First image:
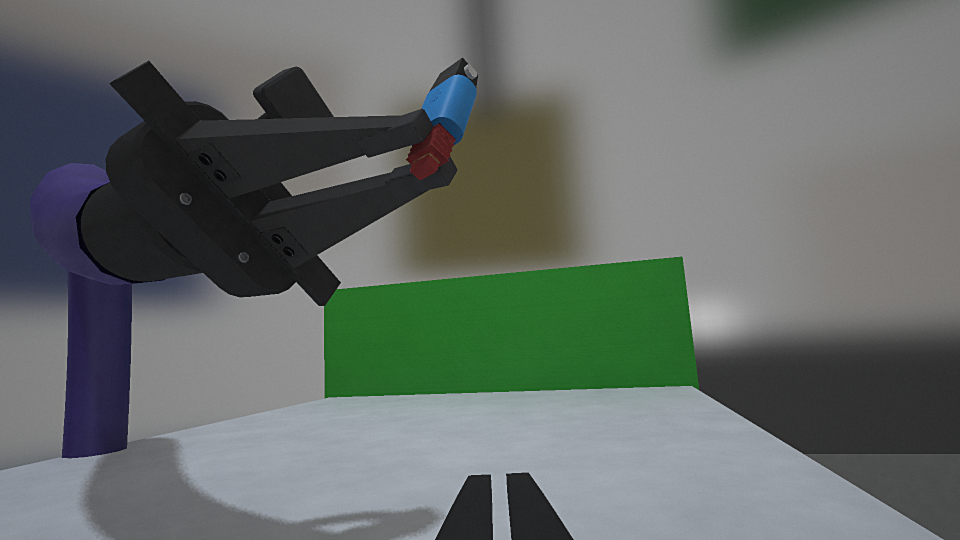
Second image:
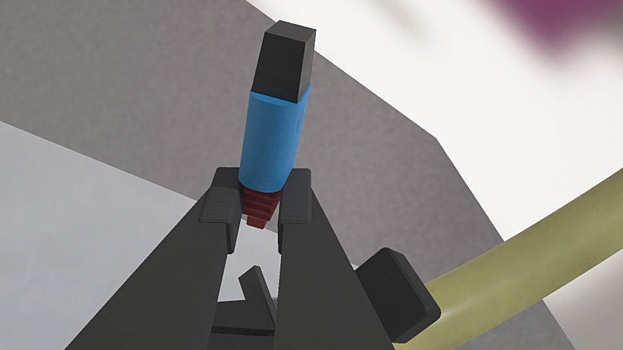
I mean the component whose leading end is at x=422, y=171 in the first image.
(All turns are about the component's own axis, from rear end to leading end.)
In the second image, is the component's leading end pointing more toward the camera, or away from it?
Away
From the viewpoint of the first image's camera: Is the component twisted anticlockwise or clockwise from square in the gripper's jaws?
Anticlockwise
